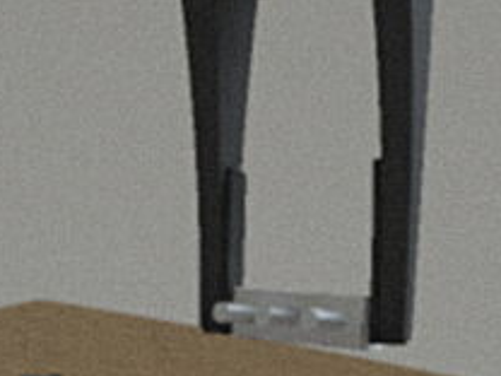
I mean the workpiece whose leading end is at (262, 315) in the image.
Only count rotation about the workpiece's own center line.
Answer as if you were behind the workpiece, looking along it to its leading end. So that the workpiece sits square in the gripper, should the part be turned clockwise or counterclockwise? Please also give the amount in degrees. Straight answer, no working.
clockwise, 2 degrees
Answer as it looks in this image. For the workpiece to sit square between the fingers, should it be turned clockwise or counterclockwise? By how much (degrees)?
counterclockwise, 2 degrees
